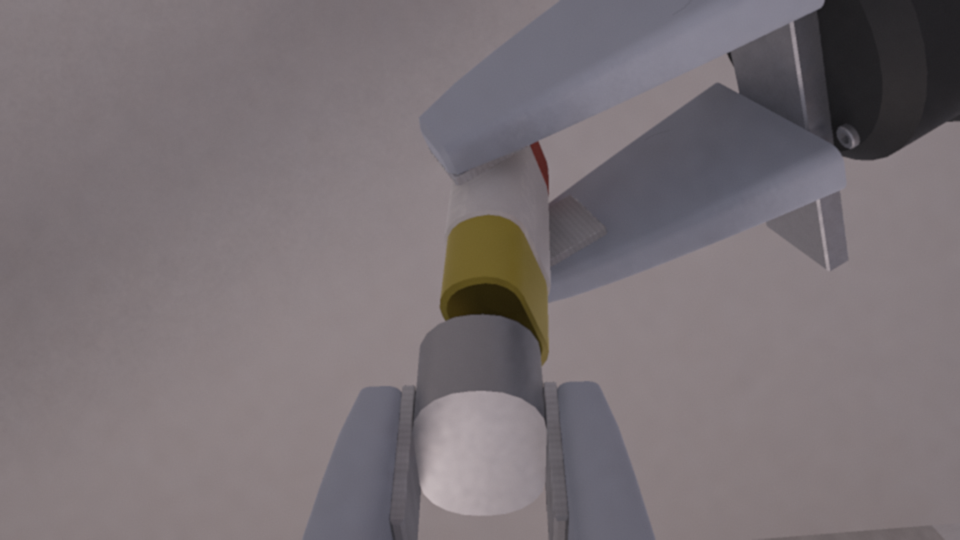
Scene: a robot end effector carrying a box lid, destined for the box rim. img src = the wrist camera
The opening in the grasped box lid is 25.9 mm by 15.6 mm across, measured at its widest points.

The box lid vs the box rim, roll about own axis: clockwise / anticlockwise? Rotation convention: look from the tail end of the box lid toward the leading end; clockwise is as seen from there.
Clockwise
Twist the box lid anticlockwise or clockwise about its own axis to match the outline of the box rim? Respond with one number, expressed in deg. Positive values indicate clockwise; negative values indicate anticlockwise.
-19.4
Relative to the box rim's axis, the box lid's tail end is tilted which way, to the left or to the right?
Right
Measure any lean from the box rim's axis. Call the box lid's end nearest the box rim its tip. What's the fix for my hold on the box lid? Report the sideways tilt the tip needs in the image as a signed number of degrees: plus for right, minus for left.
2.6°
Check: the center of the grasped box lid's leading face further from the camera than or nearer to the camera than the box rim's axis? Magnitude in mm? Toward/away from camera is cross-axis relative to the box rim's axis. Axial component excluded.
Further, 3.0 mm
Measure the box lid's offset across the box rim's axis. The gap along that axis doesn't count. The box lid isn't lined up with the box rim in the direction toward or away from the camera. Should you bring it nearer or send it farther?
Nearer
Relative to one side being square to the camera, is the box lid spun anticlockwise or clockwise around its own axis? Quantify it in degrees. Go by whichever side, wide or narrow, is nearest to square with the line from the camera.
Anticlockwise, 2.1°
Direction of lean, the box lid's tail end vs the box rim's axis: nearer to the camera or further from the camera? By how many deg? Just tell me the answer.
Nearer, 2.1°
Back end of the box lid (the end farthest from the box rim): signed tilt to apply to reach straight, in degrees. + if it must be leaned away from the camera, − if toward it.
2.1°
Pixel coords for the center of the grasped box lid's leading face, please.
[481, 380]
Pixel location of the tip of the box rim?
[495, 330]
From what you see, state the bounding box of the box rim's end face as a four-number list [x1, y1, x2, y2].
[439, 276, 548, 377]
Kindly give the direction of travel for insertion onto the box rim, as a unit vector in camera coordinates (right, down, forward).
[0.05, -0.67, 0.74]
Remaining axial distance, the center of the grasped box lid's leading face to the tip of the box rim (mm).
8.3 mm
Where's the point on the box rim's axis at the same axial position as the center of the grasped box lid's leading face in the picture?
[493, 368]
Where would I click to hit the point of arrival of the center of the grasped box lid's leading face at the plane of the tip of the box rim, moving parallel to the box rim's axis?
[483, 341]
